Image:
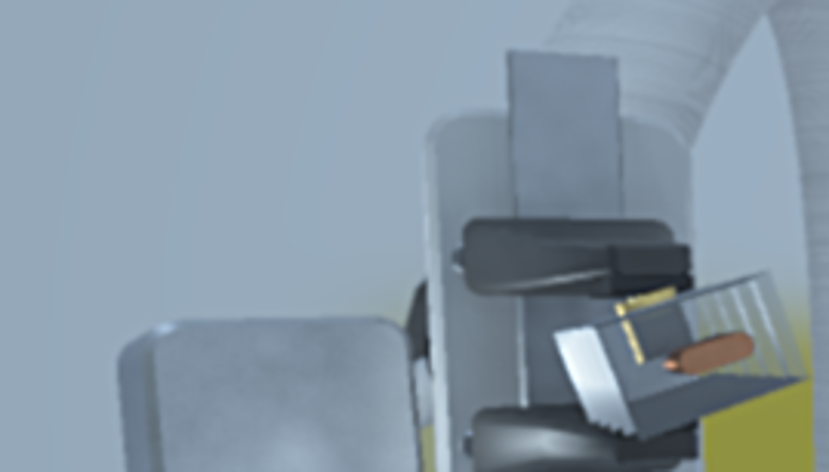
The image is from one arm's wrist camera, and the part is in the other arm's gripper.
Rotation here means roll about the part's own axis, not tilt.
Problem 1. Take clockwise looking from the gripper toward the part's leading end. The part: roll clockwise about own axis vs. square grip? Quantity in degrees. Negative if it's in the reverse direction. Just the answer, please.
18
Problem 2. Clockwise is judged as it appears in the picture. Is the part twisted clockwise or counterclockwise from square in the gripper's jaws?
Counterclockwise
